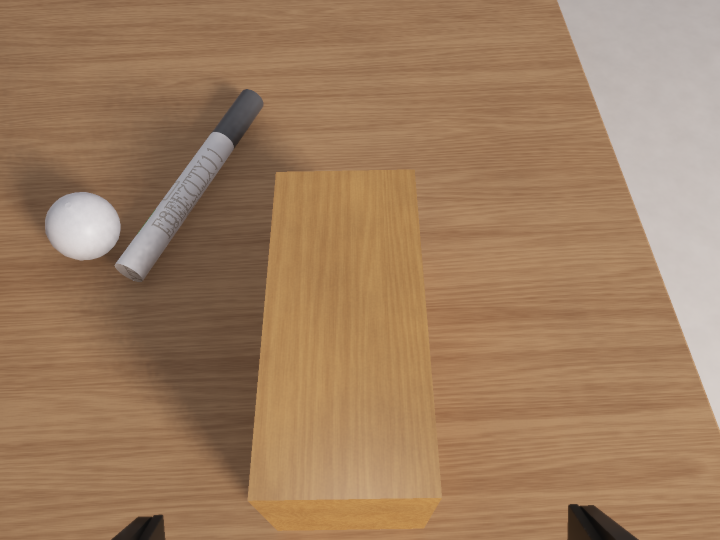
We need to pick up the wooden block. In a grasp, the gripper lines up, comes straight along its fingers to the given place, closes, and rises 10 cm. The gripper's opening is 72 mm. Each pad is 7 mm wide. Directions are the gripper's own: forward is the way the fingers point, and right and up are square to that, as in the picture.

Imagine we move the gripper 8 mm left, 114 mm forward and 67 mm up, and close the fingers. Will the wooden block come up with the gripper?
No

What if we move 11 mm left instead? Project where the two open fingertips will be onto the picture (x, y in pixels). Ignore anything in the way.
(105, 534) and (506, 523)

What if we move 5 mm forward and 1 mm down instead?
(174, 524) and (557, 514)

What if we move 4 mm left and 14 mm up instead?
(137, 458) and (547, 448)

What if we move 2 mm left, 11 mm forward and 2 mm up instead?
(172, 488) and (536, 479)
